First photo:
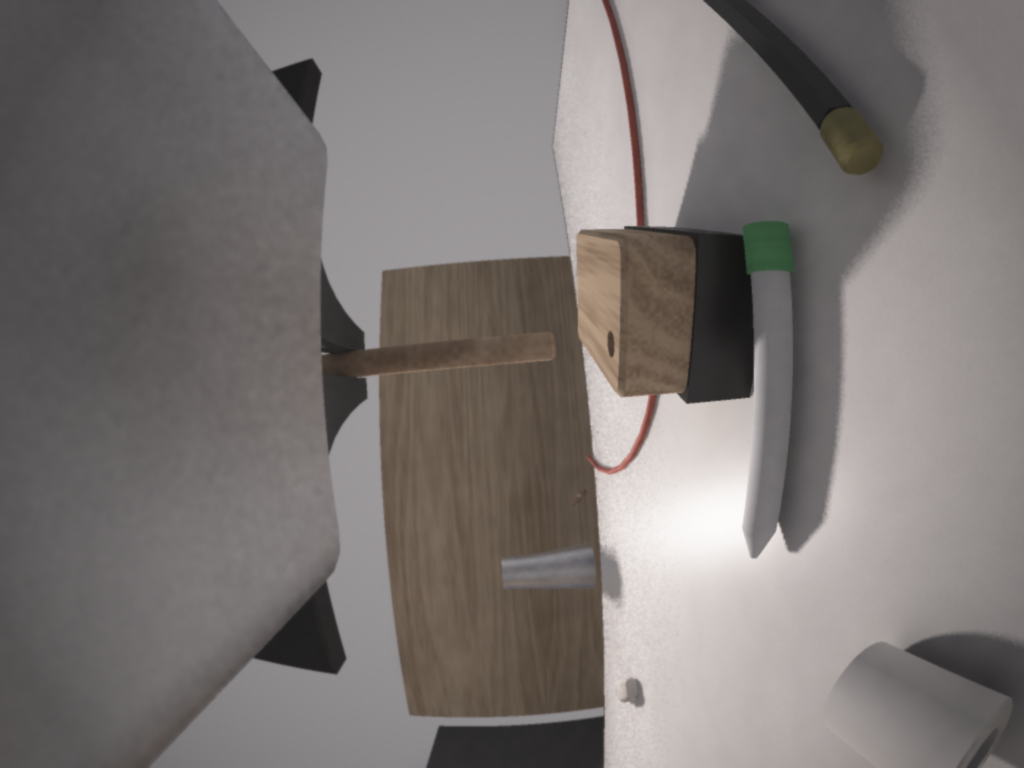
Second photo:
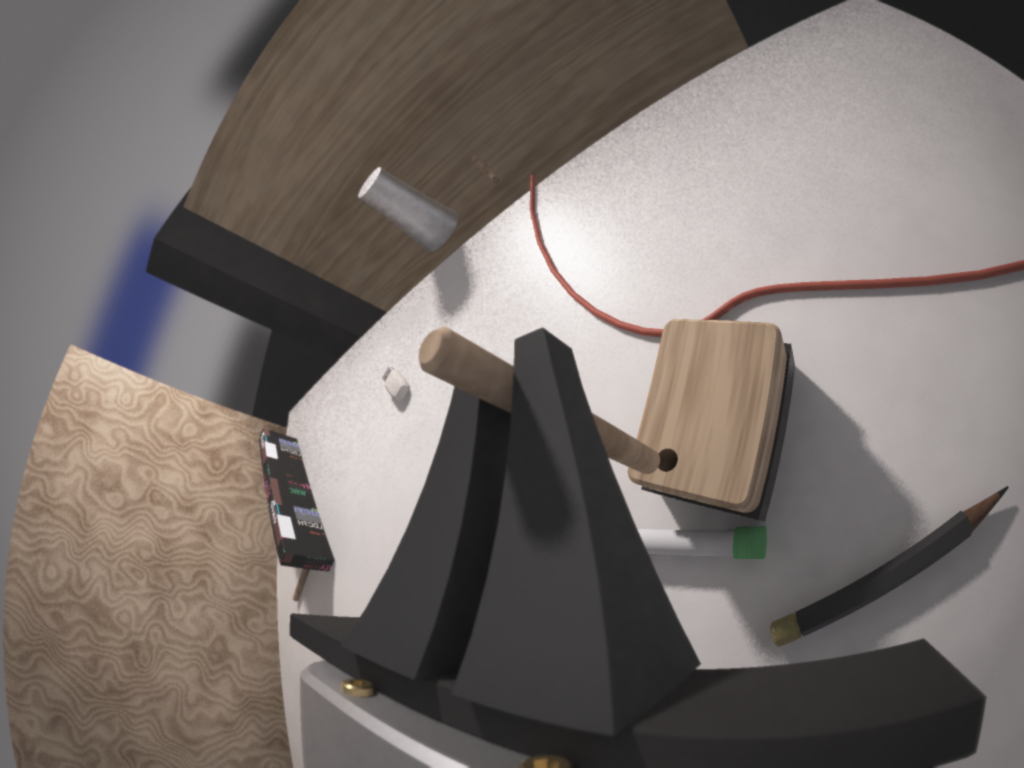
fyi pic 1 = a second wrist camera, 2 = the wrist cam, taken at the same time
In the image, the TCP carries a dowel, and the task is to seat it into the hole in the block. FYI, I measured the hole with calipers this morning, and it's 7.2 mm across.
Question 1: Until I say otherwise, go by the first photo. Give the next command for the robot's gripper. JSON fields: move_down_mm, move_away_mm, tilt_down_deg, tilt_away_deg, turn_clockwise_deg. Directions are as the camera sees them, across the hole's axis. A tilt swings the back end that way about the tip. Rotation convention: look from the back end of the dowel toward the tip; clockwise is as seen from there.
{"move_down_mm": 0.4, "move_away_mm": 3.3, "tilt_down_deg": -1, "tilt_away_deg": -2, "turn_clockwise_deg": 0}
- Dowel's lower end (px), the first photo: (554, 345)
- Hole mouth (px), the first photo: (610, 343)
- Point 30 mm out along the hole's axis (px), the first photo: (494, 351)
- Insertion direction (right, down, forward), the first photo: [1.00, -0.07, 0.01]
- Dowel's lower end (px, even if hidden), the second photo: (649, 462)
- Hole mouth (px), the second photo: (666, 460)
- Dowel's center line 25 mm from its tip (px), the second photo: (604, 438)
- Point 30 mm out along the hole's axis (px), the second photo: (624, 437)
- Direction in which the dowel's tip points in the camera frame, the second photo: [0.66, 0.36, 0.66]
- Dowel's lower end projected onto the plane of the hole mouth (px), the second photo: (668, 470)
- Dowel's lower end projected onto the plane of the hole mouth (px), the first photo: (614, 342)
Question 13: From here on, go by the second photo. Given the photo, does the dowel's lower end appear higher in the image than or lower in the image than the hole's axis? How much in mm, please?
2.7 mm lower
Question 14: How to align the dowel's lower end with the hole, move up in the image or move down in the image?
Up
